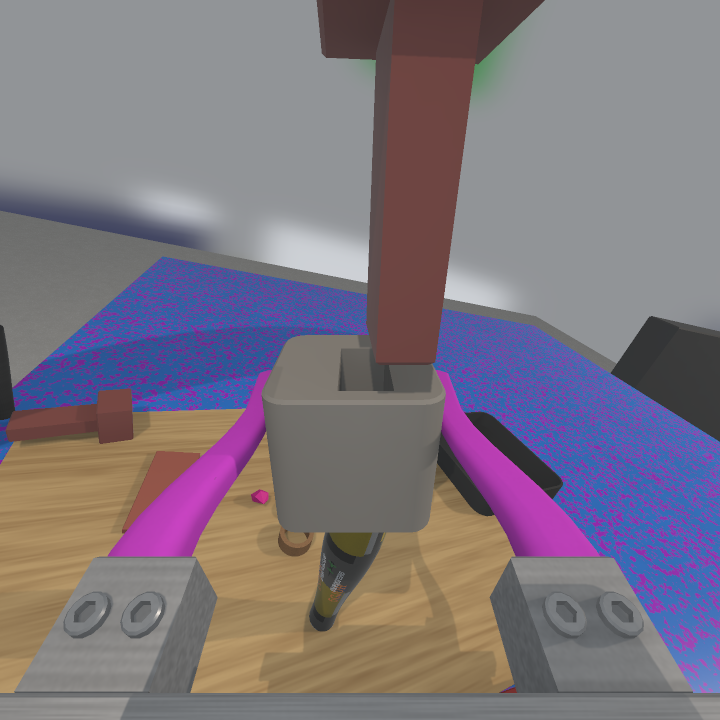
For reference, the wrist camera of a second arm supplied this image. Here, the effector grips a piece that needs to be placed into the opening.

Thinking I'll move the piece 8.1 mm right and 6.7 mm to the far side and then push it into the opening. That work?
Not yet. That move goes the wrong way. Twist the piece 3° clockwise, as seen from its tail end. Move the piece 8.1 mm left and 6.7 mm to the far side. Then push it straight in.
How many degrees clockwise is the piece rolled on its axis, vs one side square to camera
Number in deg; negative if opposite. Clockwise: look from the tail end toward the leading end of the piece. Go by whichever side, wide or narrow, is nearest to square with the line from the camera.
-11
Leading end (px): (395, 344)
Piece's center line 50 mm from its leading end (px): (415, 95)
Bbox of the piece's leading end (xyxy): [370, 328, 428, 364]
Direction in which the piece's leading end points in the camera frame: [-0.02, 0.91, 0.42]
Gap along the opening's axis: 9.8 mm
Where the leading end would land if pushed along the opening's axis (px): (393, 379)
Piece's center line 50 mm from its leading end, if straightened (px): (409, 95)
